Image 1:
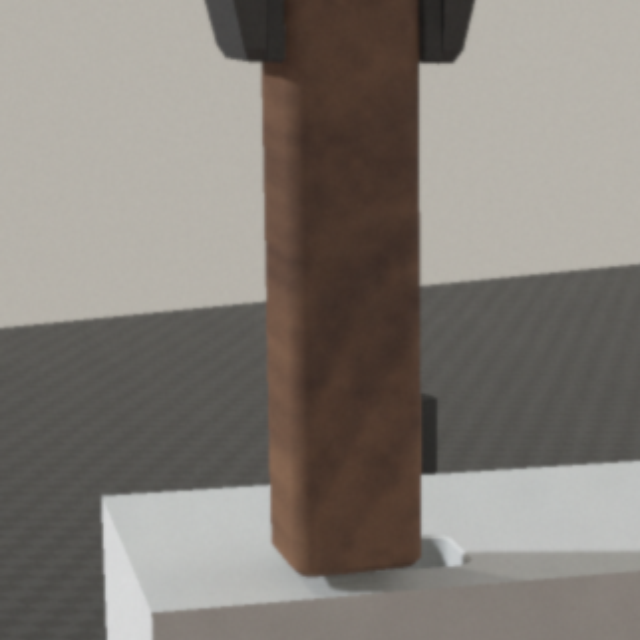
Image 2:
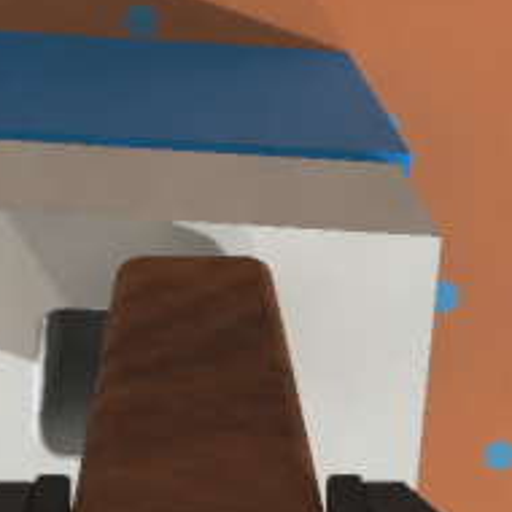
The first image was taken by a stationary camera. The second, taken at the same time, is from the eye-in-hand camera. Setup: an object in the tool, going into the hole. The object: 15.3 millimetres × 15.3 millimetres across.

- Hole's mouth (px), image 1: (396, 553)
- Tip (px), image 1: (346, 556)
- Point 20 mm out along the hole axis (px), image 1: (394, 394)
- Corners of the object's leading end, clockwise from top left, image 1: (276, 546), (386, 535), (417, 566), (302, 578)
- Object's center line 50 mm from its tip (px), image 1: (340, 136)
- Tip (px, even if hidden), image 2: (193, 330)
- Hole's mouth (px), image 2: (114, 386)
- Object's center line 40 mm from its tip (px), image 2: (196, 479)
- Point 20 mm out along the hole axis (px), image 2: (103, 465)
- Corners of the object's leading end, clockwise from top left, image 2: (124, 263), (263, 263), (262, 396), (125, 396)
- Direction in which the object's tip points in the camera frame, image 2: [-0.01, -0.19, 0.98]
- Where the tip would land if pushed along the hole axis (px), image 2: (194, 324)
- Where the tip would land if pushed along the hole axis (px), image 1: (346, 572)
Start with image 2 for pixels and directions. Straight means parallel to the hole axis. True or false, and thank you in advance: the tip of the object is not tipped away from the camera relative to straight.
False
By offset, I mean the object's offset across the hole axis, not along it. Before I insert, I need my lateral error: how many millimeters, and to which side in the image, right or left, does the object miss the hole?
7.3 mm, right
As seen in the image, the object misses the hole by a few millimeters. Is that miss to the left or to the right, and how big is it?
To the right, 7.3 mm
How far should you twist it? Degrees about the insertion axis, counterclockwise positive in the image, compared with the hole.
-4
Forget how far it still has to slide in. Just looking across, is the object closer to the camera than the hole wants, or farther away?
closer
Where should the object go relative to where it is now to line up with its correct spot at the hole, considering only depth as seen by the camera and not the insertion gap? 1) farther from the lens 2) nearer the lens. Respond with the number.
1
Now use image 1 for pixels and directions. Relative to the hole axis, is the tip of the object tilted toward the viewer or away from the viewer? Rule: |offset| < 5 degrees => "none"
none
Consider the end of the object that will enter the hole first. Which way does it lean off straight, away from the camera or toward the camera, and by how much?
Away from the camera, 3°
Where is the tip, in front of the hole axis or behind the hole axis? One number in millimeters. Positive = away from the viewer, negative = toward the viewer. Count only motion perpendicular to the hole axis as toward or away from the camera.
-8.2
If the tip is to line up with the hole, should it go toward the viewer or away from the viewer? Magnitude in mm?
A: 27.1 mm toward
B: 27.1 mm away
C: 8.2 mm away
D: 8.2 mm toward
C
